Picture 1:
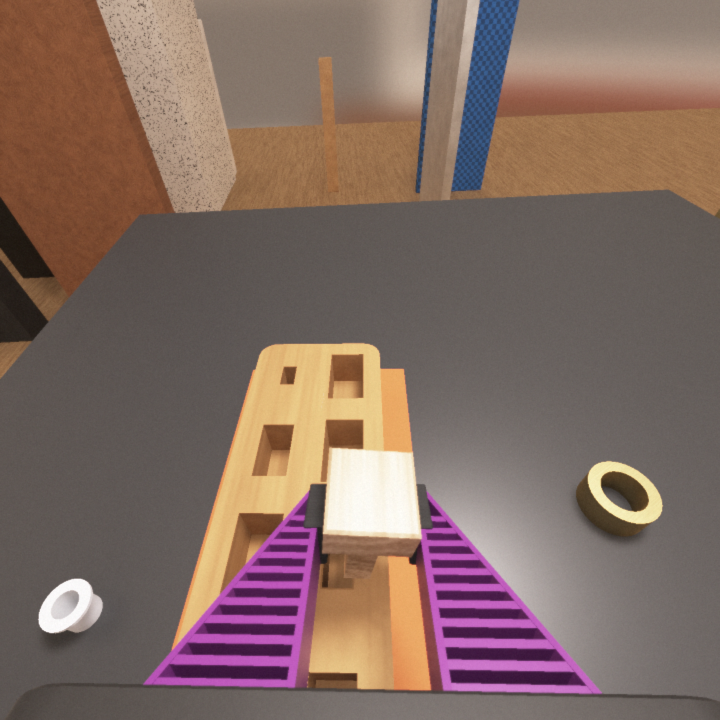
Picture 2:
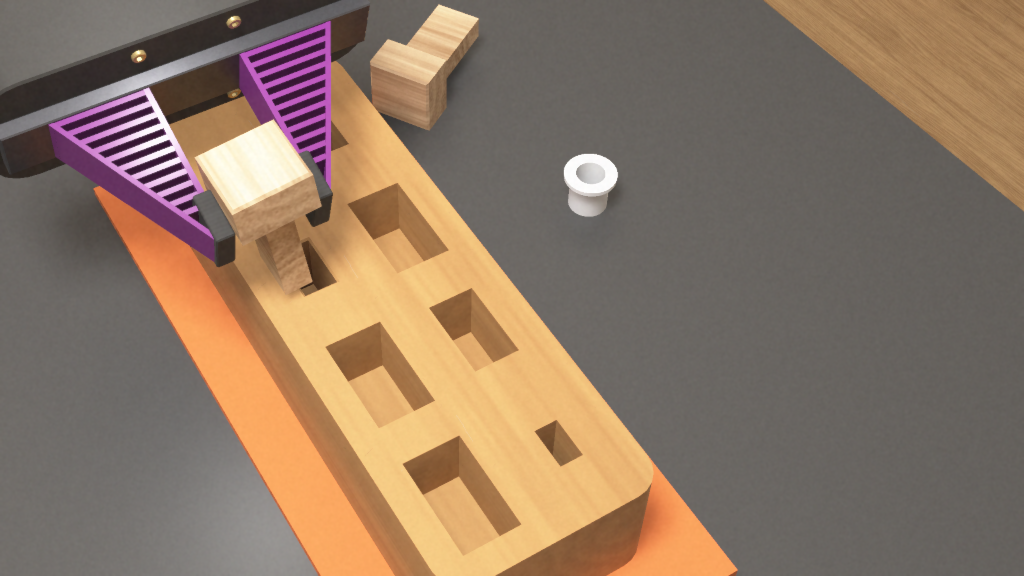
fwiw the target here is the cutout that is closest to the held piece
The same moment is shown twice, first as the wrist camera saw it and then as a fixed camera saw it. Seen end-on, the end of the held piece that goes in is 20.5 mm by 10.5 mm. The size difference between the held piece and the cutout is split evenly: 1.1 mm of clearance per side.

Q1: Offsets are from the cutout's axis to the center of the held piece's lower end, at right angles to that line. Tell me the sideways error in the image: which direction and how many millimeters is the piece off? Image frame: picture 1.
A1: Right, 8 mm
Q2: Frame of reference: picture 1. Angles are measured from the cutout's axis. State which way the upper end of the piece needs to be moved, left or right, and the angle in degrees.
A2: Left, 6 degrees
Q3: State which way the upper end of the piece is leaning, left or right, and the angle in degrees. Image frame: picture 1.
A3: Right, 6 degrees
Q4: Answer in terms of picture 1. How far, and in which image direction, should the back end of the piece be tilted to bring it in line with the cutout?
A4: 6° to the left
